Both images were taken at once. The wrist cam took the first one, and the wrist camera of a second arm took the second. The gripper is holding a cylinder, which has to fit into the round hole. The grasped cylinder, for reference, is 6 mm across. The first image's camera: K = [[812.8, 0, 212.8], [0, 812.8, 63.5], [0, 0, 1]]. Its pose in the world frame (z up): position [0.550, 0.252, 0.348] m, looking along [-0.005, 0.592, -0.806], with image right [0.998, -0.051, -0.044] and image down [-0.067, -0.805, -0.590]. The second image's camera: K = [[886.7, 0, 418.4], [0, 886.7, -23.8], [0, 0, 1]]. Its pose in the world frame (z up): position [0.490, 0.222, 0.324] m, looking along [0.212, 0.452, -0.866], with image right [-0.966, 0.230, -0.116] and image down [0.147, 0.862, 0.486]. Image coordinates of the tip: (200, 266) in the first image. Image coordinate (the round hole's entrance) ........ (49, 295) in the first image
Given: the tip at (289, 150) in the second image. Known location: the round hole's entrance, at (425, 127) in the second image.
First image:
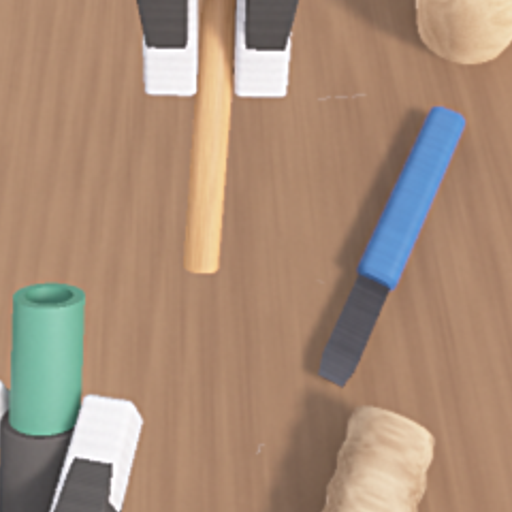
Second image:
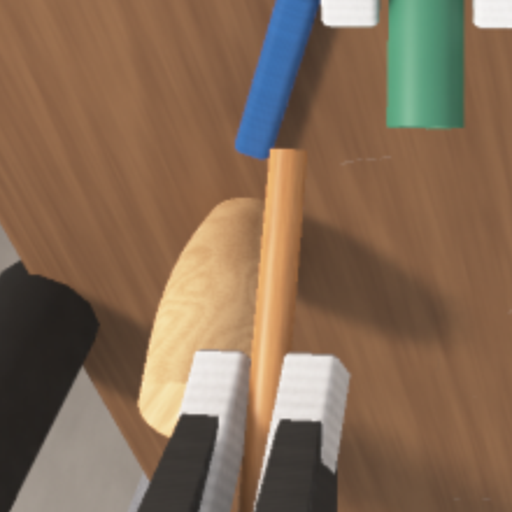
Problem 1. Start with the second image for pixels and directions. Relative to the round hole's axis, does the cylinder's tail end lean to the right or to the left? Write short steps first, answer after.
Tip at (289, 150)
30 mm back along its center line: (272, 347)
If it were straight, that would be at (281, 346)
The difference has a component of 8.4 px to the left
At about 6.51 px/mm, that's 8.4 / 6.51 = 1.3 mm
Its tail end leans asin(1.3 / 30) = 2° that way, so its tip points to the right
Answer: Left
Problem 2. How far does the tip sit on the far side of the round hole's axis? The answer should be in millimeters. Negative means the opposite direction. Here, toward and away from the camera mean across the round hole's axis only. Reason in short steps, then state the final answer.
The second image: tip at (289, 150), round hole at (425, 127)
The first image: tip at (200, 266), round hole at (49, 295)
Let g be the gap along the axis, d the offset away from the second image's camera, and s the offset to the right in the second image
s ≈ -21.1 mm
In the second image it looks 3.8 mm out along the axis: 1.0 g + 0.03 d = 3.8
In the first image it looks 25.4 mm across the axis (right is positive): 0.48 d - 0.88 s = 25.4
Solving: g = 3.4 mm, d = 14.2 mm
Answer: 14.2
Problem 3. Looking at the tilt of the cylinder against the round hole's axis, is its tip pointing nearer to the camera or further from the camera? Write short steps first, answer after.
Tip at (289, 150)
30 mm back along its center line: (272, 347)
If it were straight, that would be at (281, 346)
The difference has a component of 2.2 px nearer to the camera
At about 1.5 px/mm, that's 2.2 / 1.5 = 1.5 mm
Its tail end leans asin(1.5 / 30) = 3° that way, so its tip points further from the camera
Answer: Further
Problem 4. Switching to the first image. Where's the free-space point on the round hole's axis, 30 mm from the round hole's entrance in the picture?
(55, 112)
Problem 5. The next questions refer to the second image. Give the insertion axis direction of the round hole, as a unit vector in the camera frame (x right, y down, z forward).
[0.01, -0.98, 0.19]
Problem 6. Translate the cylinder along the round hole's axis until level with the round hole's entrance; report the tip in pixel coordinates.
(289, 128)
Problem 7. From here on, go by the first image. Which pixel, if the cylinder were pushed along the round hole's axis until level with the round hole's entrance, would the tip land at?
(199, 286)
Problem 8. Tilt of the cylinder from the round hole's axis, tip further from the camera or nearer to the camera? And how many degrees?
Further, 4 deg
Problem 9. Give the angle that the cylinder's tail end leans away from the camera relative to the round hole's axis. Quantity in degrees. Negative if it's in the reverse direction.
-4
